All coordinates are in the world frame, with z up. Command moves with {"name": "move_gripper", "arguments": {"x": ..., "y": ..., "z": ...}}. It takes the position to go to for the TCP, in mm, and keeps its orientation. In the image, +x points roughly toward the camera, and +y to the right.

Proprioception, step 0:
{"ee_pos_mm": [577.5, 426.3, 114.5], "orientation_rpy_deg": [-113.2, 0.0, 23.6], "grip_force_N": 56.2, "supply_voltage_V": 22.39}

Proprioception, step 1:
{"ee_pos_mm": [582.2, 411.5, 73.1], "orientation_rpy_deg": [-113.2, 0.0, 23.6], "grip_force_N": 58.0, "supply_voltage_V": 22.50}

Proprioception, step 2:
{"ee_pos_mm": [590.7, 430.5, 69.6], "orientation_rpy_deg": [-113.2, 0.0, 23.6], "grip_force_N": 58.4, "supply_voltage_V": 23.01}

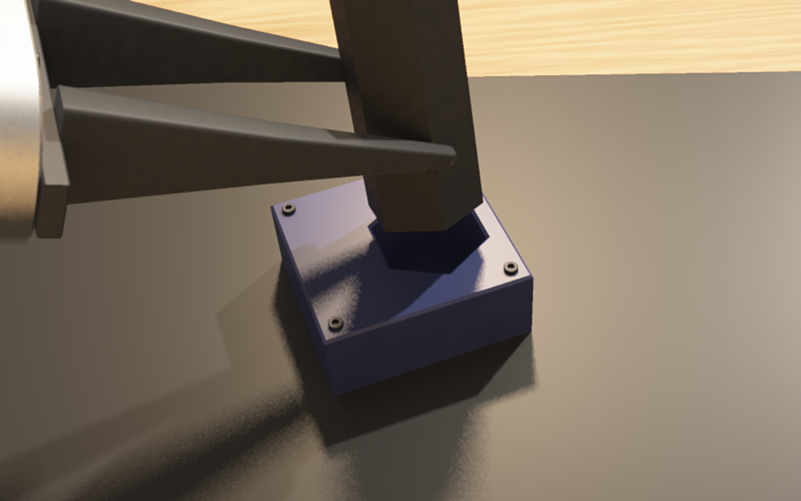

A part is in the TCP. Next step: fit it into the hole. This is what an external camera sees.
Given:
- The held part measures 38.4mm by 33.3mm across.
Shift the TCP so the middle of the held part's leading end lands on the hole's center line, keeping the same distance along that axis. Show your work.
Now at [590.7, 430.5, 69.6]
Move by [1.0, 0.4, 0.0]
x: 590.7 + 1.0 = 591.7
y: 430.5 + 0.4 = 430.9
z: 69.6 + 0.0 = 69.6
Answer: {"name": "move_gripper", "arguments": {"x": 591.7, "y": 430.9, "z": 69.6}}

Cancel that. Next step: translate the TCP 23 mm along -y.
{"name": "move_gripper", "arguments": {"x": 590.7, "y": 407.5, "z": 69.6}}
